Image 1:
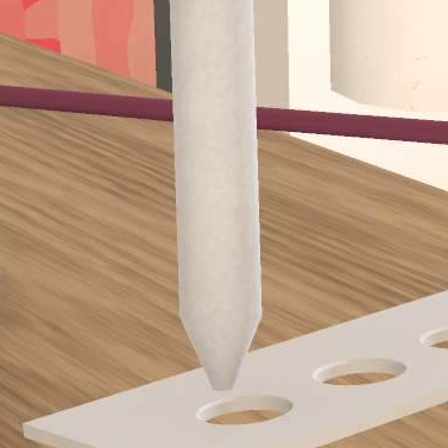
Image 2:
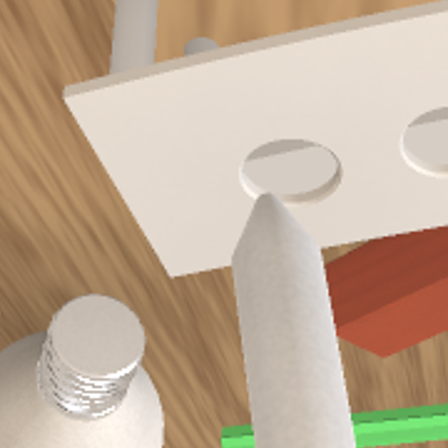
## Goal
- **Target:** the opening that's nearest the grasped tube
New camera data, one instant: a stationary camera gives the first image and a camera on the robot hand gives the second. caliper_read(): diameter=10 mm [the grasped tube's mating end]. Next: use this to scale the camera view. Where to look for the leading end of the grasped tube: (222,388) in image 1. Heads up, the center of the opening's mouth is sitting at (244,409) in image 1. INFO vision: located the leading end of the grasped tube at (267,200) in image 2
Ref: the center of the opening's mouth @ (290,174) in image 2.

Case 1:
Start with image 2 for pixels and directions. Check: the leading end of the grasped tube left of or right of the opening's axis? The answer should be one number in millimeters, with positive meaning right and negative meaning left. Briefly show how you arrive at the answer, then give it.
Tip at (267,200), opening at (290,174)
Gap along the axis ≈ 3.4 mm
Pushed straight in, it lands at (266,178)
Its miss has a component of 23.8 px left
Scale that way ≈ 8.62 px/mm
Offset = 23.8 / 8.62 = 2.8 mm
Answer: -2.8

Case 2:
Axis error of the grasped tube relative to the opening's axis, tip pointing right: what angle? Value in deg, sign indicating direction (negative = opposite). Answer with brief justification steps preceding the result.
Tip at (267,200)
30 mm back along its center line: (300,413)
If it were straight, that would be at (270,422)
The difference has a component of 30.4 px right
At about 9.78 px/mm, that's 30.4 / 9.78 = 3.1 mm
Its tail end leans asin(3.1 / 30) = 6° that way, so its tip points left
Answer: -6

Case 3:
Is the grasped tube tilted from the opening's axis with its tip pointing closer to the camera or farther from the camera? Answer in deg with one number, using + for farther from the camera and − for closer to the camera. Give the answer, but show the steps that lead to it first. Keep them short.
Tip at (267,200)
30 mm back along its center line: (300,413)
If it were straight, that would be at (270,422)
The difference has a component of 6.6 px closer to the camera
At about 5.15 px/mm, that's 6.6 / 5.15 = 1.3 mm
Its tail end leans asin(1.3 / 30) = 2° that way, so its tip points farther from the camera
Answer: 2
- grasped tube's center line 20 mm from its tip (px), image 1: (218,226)
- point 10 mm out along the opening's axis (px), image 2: (292,240)
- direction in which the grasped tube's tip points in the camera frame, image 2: [-0.10, -0.86, 0.49]
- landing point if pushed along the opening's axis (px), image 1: (225,415)
